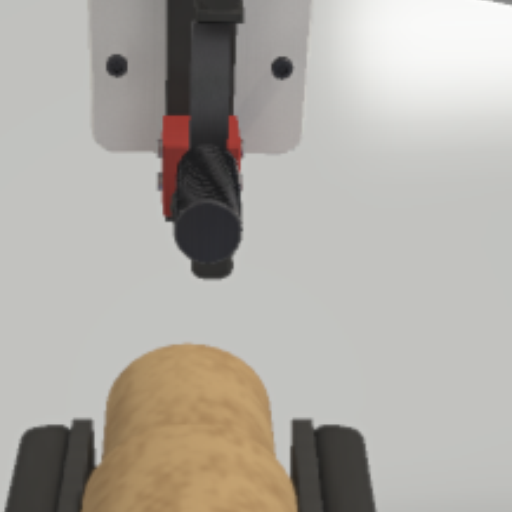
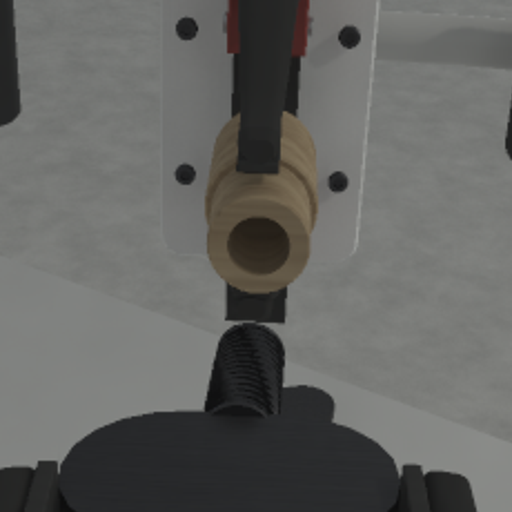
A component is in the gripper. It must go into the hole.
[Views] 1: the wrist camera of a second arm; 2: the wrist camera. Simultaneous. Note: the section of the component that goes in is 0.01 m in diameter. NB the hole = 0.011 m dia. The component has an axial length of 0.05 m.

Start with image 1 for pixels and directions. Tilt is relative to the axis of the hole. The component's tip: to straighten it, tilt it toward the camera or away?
Away, by 2°.

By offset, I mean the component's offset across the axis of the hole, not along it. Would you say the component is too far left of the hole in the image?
No
